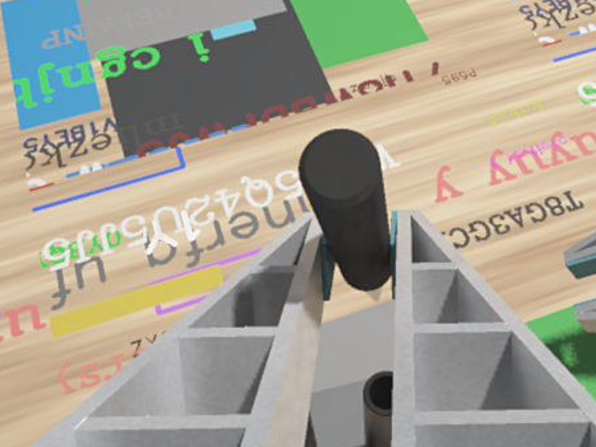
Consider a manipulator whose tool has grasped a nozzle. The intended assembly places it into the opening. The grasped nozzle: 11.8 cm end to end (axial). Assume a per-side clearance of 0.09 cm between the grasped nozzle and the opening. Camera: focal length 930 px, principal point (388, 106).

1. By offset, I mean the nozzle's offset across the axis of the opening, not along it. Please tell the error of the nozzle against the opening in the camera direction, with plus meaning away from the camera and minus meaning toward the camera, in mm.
+2.5 mm
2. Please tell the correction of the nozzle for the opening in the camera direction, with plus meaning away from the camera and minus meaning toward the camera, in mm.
-2.5 mm
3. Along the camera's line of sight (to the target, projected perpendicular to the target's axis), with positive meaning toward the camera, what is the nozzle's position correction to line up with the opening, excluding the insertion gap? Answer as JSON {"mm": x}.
{"mm": 2.5}
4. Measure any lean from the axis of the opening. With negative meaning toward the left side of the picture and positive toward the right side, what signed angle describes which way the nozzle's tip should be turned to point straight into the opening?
-2°
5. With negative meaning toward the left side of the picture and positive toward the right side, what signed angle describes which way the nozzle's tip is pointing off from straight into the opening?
+2°
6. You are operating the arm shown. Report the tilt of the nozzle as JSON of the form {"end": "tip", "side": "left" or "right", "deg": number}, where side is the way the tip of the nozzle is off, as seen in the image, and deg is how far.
{"end": "tip", "side": "right", "deg": 2}
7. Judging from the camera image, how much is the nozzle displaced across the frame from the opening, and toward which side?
2.6 mm toward the left
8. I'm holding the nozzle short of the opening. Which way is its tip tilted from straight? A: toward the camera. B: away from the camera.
B
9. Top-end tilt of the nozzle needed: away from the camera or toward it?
The top end needs tilting 21° away from the camera.
